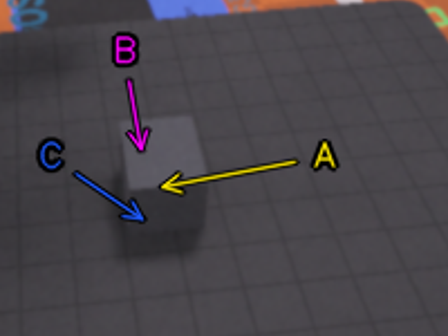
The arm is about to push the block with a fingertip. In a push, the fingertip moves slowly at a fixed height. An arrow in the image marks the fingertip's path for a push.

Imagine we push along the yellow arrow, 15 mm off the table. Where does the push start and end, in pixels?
From [295, 161] to [162, 186]

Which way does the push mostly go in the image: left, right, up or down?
left

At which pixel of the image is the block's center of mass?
[161, 174]

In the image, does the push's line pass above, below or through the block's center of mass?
Below it

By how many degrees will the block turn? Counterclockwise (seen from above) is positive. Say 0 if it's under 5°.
-39
